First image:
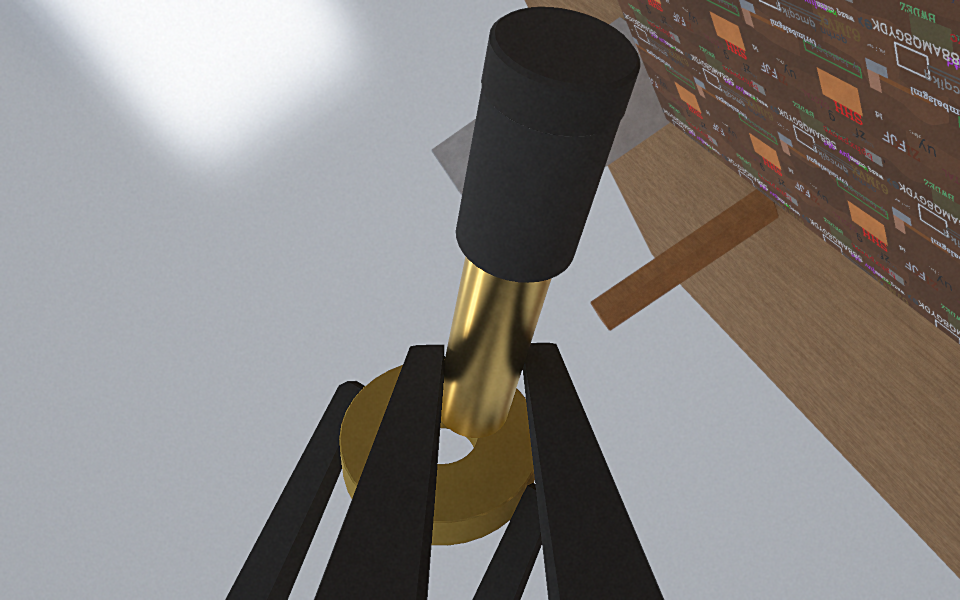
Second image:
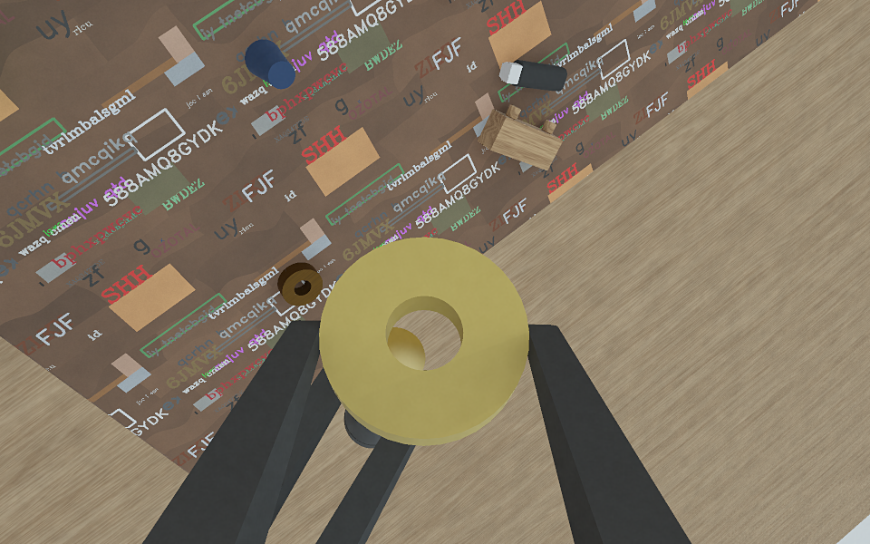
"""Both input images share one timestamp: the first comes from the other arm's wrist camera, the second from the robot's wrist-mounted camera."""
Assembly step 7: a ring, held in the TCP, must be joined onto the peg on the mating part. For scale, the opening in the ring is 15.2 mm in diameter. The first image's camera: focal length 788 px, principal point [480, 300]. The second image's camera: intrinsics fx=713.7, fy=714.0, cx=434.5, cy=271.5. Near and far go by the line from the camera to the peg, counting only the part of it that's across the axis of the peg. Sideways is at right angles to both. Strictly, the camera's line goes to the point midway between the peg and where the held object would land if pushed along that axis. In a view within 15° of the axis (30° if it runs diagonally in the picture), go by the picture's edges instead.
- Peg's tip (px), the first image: [472, 406]
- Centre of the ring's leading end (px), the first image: [440, 432]
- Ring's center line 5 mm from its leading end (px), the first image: [440, 447]
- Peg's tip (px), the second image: [394, 357]
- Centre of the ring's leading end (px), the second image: [424, 344]
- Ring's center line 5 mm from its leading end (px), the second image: [424, 337]
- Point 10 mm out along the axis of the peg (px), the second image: [398, 344]
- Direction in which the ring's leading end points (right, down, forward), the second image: [-0.02, 0.38, 0.93]
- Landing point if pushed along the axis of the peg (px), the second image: [416, 361]
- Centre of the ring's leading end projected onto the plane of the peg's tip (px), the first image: [448, 395]
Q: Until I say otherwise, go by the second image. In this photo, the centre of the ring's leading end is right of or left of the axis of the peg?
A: Right
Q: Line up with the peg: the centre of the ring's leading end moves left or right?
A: Left
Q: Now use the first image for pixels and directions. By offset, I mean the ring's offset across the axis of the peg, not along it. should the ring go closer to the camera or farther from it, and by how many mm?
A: closer to the camera, 1.4 mm
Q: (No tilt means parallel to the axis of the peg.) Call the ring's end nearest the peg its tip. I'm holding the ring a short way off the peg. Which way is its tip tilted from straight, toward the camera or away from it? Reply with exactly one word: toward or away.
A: away
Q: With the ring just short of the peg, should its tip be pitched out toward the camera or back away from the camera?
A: Out toward the camera
